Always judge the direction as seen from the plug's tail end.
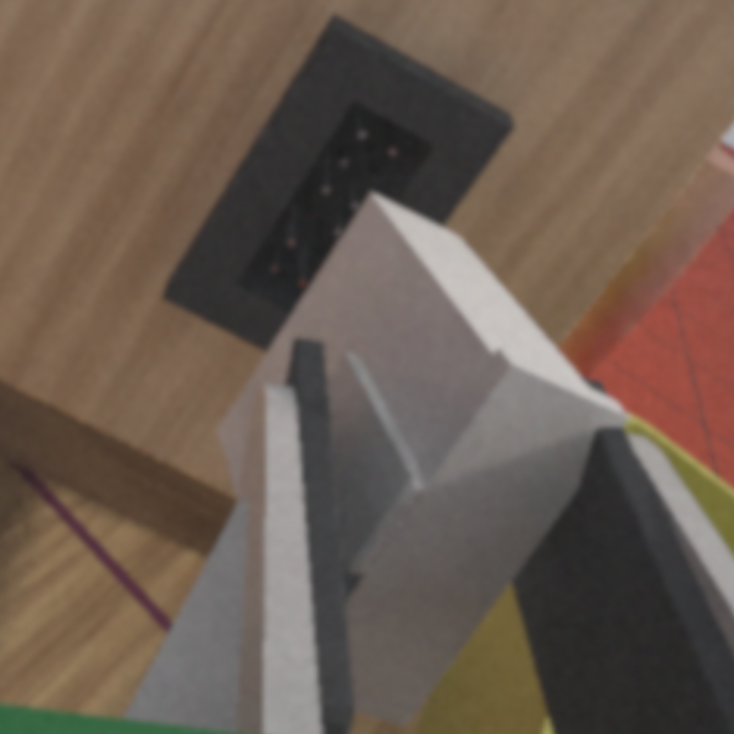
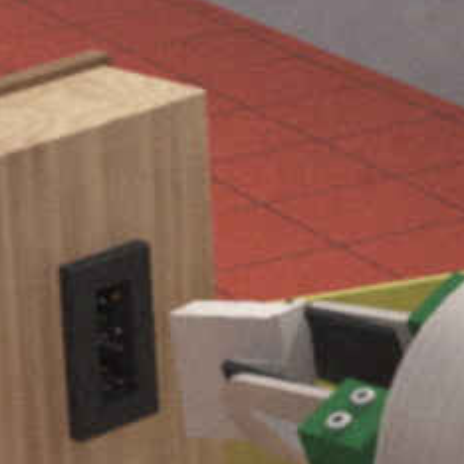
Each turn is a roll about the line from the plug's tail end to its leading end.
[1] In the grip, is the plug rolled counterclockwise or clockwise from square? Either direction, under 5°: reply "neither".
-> Clockwise
